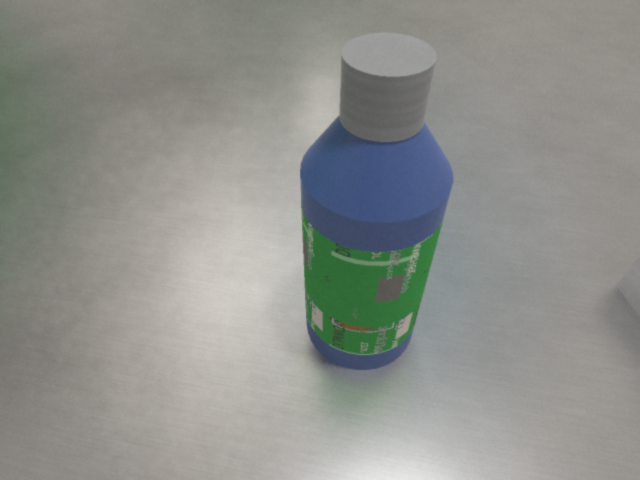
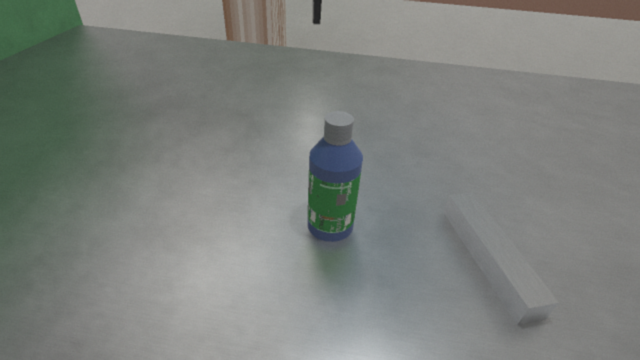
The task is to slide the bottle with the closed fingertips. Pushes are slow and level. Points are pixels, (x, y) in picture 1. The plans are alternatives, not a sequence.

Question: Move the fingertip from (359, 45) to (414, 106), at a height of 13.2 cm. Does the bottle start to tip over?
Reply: Yes.

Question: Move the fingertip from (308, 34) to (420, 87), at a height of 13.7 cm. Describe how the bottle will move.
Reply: It starts to tip over.
